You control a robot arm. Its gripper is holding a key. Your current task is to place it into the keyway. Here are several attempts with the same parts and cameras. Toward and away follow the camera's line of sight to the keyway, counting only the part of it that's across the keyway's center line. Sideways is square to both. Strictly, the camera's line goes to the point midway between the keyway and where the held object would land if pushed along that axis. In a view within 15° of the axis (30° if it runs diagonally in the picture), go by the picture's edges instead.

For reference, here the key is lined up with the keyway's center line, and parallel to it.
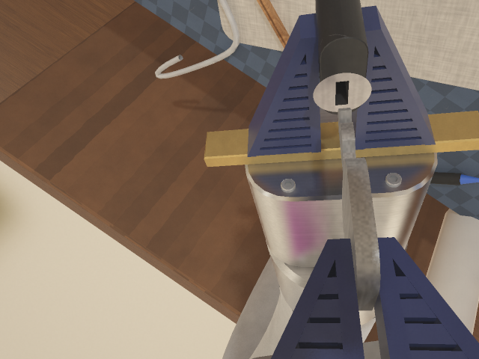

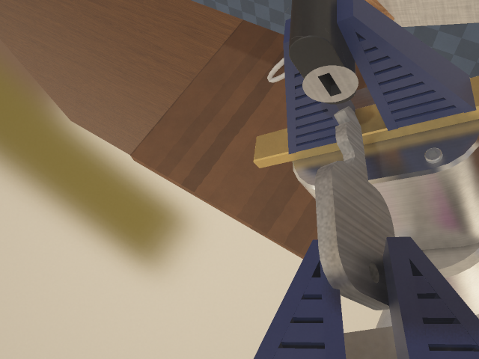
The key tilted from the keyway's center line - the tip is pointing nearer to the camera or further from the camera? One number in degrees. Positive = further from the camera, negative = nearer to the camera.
1

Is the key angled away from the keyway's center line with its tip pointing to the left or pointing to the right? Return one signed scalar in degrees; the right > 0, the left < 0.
-4

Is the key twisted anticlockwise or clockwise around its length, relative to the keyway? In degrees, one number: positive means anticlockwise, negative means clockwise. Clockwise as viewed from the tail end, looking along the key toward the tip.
9

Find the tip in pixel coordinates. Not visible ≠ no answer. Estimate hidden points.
(346, 111)

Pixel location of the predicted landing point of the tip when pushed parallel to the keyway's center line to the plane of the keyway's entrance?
(345, 79)

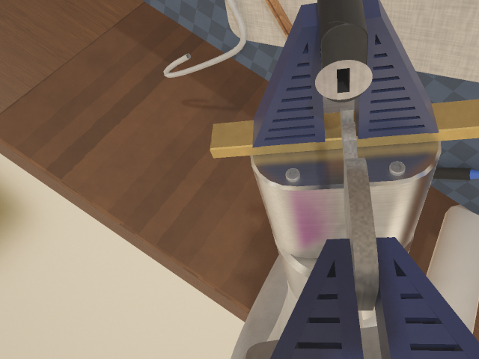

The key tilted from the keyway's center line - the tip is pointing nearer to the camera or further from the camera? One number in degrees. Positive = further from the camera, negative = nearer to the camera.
0

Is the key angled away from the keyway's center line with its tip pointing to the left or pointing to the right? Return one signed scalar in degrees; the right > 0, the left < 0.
0

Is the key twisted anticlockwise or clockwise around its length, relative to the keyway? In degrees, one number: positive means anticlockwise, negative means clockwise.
0

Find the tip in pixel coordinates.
(346, 111)

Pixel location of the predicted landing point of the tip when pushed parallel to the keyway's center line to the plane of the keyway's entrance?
(342, 81)

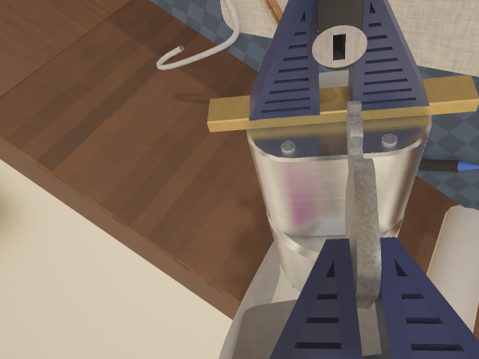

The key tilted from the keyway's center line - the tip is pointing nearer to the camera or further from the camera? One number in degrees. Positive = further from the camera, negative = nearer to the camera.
-4

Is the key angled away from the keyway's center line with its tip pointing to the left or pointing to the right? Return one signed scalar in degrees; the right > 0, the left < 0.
3

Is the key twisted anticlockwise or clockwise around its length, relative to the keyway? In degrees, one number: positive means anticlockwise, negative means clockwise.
-1

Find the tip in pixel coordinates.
(353, 104)

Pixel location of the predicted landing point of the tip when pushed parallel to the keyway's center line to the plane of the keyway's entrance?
(345, 45)

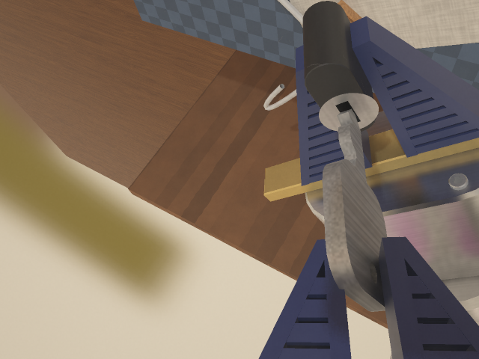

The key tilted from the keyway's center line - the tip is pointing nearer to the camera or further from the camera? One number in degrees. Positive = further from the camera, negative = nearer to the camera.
0

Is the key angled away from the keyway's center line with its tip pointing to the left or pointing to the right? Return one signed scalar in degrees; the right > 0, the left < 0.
0

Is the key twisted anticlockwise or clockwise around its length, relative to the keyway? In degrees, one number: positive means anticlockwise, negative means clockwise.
0

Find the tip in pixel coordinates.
(347, 113)

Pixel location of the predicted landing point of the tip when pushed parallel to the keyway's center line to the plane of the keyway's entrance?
(347, 113)

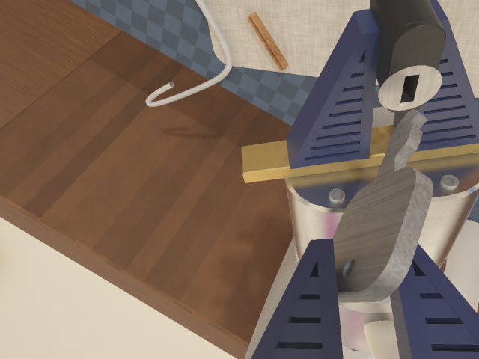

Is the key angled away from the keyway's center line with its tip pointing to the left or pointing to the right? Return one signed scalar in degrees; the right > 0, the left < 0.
29

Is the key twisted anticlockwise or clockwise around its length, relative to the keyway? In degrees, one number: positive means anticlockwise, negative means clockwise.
-30

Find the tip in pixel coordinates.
(414, 114)

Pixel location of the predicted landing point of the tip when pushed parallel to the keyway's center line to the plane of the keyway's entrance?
(408, 96)

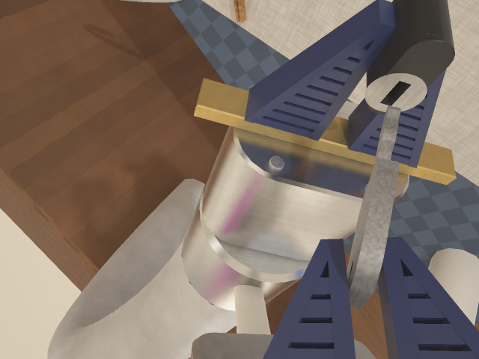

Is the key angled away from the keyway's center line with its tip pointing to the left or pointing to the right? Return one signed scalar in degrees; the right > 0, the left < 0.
10

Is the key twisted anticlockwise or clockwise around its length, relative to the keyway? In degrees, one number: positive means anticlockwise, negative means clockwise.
20

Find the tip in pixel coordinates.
(392, 110)

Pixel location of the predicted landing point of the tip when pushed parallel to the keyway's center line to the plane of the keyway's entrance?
(392, 90)

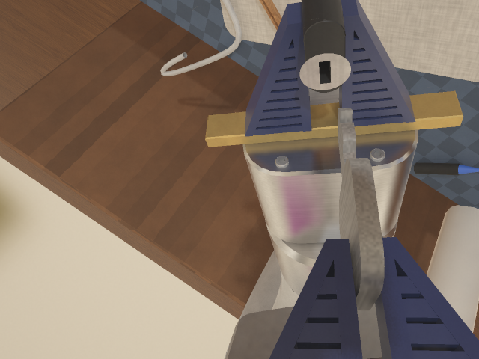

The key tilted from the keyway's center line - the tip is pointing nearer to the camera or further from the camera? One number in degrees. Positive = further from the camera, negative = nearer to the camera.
0

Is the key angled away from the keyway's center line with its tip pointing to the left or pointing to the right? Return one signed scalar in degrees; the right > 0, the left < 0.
0

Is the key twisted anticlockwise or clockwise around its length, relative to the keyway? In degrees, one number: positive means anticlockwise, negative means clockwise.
-5

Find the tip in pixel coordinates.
(343, 111)

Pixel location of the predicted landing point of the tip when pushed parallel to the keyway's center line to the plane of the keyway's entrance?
(337, 53)
